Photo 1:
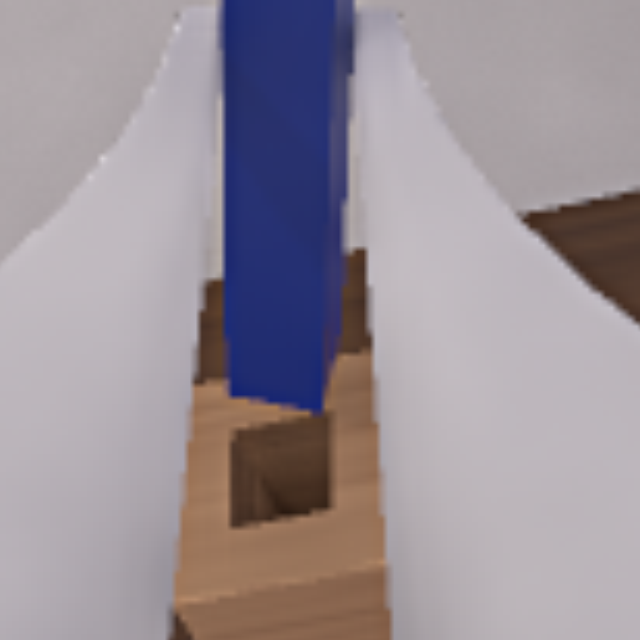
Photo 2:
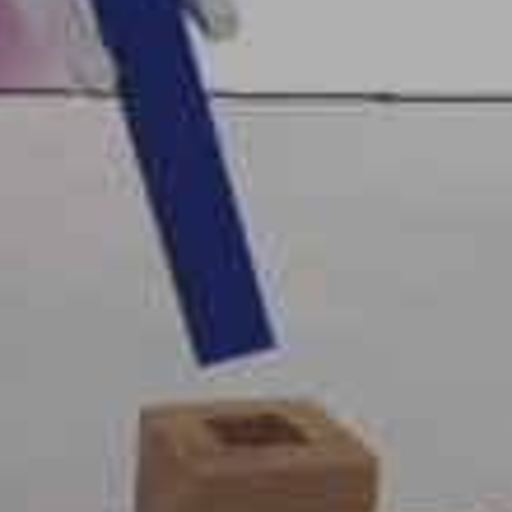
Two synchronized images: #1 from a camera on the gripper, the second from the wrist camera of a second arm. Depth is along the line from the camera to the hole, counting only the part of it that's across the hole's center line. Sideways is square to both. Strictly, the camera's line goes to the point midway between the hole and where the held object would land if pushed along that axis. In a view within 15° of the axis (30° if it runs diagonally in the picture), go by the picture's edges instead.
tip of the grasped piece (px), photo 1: x=284, y=362

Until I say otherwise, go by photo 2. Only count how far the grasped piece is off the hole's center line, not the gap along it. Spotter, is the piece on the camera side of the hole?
Yes

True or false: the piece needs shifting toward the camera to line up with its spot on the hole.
False
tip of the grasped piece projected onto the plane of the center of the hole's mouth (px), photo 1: x=324, y=437
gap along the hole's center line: 12.3 mm
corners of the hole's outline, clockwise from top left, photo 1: x=231, y=430, x=331, y=410, x=332, y=509, x=228, y=529
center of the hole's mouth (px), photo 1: x=280, y=469
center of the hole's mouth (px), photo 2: x=254, y=430
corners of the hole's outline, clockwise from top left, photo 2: x=199, y=418, x=280, y=414, x=312, y=443, x=227, y=448
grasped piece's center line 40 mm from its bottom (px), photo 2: x=140, y=25

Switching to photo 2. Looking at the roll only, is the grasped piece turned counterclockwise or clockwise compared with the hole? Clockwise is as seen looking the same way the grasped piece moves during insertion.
clockwise

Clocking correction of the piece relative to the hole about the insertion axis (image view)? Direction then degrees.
CCW 12 deg
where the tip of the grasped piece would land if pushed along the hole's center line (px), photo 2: x=225, y=439

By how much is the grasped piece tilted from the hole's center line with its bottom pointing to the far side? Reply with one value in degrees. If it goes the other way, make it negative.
8

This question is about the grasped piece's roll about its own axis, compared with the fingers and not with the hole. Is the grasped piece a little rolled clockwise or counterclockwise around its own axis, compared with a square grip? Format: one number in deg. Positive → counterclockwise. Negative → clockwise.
-12
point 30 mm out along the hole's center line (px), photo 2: x=272, y=189
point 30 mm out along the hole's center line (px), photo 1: x=173, y=278
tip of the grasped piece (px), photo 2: x=232, y=343
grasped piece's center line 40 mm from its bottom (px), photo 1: x=288, y=55

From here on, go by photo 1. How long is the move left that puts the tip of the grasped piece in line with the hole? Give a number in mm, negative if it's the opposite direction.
5.0

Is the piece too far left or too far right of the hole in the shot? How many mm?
Right, 5.0 mm
